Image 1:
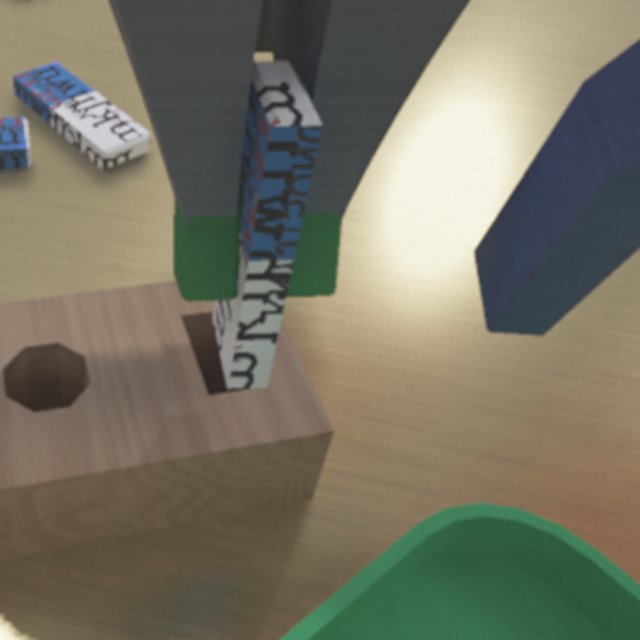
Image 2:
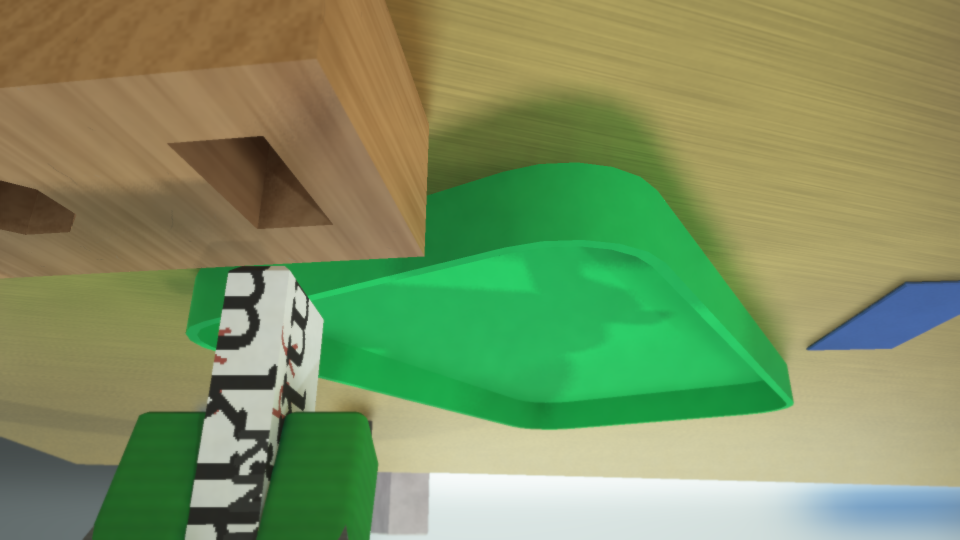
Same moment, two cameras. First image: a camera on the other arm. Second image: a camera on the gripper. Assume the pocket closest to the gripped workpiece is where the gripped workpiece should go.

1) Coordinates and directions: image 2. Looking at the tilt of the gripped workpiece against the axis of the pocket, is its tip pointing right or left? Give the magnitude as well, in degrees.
right, 0.1°

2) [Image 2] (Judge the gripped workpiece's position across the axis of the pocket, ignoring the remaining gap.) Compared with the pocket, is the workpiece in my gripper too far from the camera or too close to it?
It's too far from the camera.

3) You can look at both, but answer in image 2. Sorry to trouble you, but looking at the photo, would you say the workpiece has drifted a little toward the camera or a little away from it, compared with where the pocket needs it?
away

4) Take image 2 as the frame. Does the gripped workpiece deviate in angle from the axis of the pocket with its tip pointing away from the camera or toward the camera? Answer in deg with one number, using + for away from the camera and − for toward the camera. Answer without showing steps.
+1.6

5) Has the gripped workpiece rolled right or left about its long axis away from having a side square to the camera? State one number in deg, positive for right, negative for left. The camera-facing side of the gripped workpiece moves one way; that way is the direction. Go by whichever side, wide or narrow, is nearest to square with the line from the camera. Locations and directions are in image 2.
-18.3

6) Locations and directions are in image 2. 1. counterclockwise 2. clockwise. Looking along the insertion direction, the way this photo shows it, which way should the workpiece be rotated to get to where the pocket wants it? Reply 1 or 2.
1
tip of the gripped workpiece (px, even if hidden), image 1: (238, 355)
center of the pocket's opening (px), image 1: (219, 349)
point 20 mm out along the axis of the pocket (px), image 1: (231, 272)
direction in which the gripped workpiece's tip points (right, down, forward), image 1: [-0.04, 0.77, 0.64]
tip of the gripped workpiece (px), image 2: (281, 290)
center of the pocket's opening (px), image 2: (259, 188)
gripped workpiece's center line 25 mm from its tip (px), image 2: (253, 512)
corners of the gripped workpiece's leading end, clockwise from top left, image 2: (241, 266), (284, 265), (315, 310), (279, 310)
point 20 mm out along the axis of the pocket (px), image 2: (234, 363)
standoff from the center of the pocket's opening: 8.8 mm
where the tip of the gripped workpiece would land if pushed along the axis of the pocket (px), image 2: (289, 224)
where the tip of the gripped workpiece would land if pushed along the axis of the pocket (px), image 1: (232, 387)
